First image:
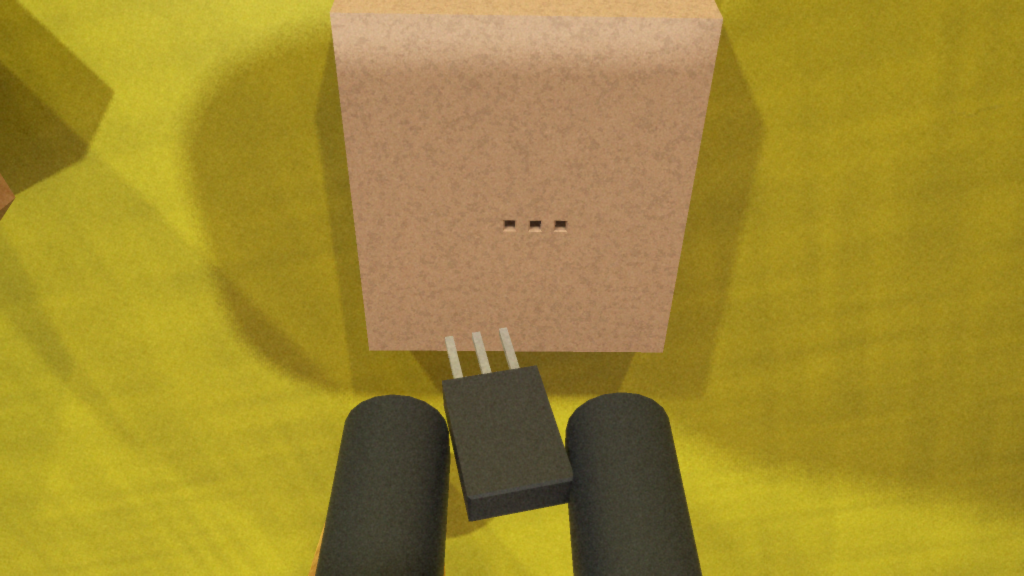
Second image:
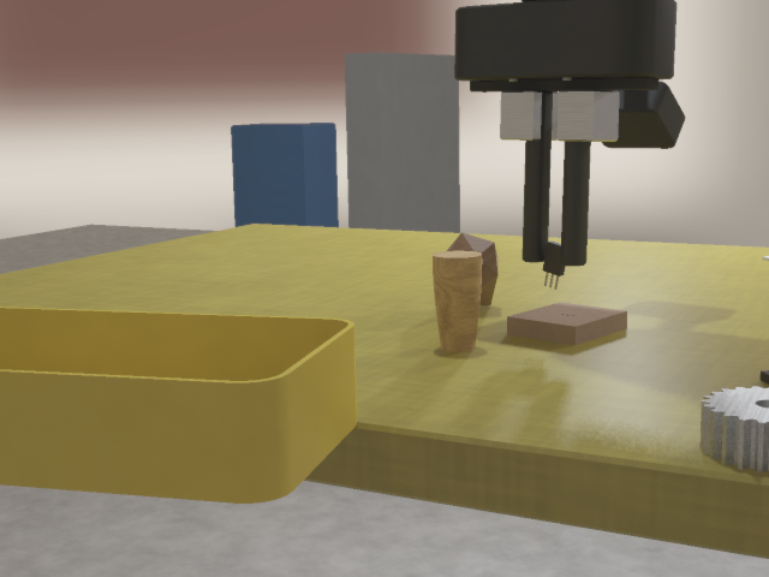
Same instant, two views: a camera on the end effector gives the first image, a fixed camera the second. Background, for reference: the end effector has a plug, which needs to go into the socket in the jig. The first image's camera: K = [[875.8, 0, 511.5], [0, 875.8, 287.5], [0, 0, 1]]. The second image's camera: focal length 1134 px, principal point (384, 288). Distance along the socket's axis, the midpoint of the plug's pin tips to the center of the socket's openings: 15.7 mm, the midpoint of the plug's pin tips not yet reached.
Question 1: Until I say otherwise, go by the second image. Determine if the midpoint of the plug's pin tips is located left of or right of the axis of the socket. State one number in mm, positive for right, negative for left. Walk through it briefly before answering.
Tip at (550, 287), socket at (567, 314)
Gap along the axis ≈ 15.7 mm
Pushed straight in, it lands at (550, 315)
Its miss has a component of 17.5 px left
Scale that way ≈ 1.79 px/mm
Offset = 17.5 / 1.79 = 9.8 mm
=> -9.8

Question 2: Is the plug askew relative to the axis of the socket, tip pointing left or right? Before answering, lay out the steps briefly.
Tip at (550, 287)
20 mm back along its center line: (556, 253)
If it were straight, that would be at (550, 252)
The difference has a component of 5.9 px right
At about 1.81 px/mm, that's 5.9 / 1.81 = 3.3 mm
Its rear end leans asin(3.3 / 20) = 9° that way, so its tip points left
=> left

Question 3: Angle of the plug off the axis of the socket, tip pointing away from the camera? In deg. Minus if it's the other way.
8
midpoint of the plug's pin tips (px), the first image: (476, 335)
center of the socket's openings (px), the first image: (535, 226)
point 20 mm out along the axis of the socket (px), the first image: (540, 323)
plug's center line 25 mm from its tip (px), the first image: (520, 494)
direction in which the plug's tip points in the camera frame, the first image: [-0.22, -0.64, 0.73]
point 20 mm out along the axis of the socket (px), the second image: (567, 280)
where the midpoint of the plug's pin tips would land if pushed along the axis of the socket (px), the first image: (478, 259)

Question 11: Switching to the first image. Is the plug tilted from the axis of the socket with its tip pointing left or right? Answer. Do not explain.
left

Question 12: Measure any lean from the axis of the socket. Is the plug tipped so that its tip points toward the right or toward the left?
Its tip points toward the left.
